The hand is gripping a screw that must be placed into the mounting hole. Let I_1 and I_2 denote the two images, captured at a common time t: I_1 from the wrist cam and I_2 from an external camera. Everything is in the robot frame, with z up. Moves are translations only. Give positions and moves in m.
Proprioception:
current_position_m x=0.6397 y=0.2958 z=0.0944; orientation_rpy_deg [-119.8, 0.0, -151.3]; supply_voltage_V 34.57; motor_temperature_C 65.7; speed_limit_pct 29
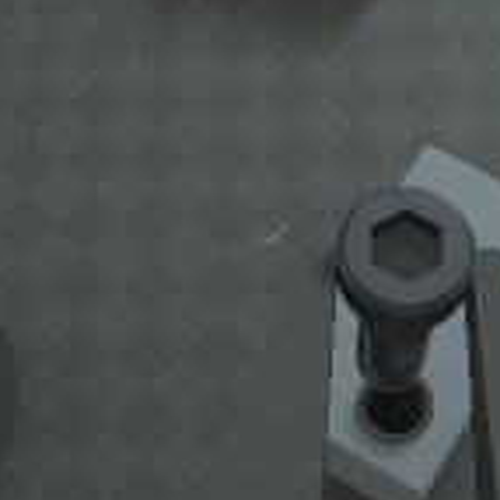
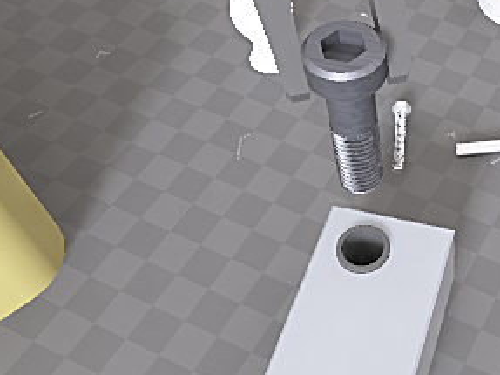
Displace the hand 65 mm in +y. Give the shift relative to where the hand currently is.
x=0.0000 y=0.0650 z=0.0000
